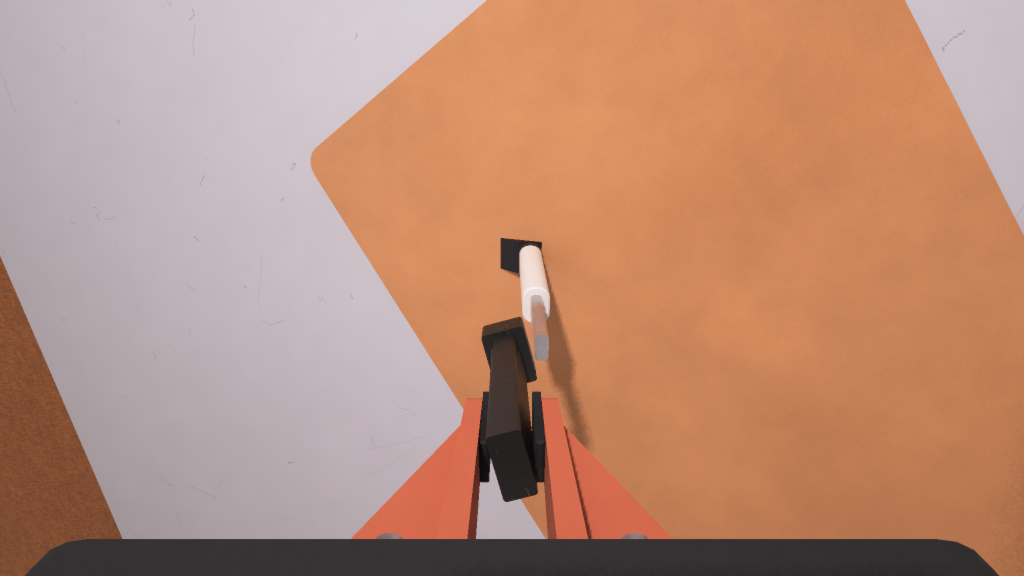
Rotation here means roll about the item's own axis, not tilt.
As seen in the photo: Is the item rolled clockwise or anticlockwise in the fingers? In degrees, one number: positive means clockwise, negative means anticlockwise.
-15
